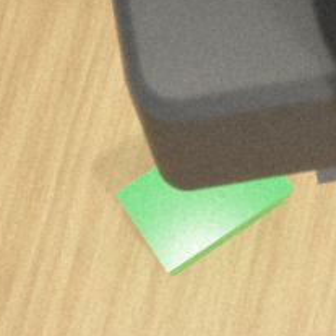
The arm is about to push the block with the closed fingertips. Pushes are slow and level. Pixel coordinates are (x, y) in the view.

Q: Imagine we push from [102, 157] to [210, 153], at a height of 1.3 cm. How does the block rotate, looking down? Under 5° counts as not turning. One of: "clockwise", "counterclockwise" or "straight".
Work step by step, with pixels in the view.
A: In the view, it goes mostly right.
The center of mass is at [204, 198].
The push's line passes above the center of mass.
Pushing right, above the center of mass, turns it clockwise.
Answer: clockwise
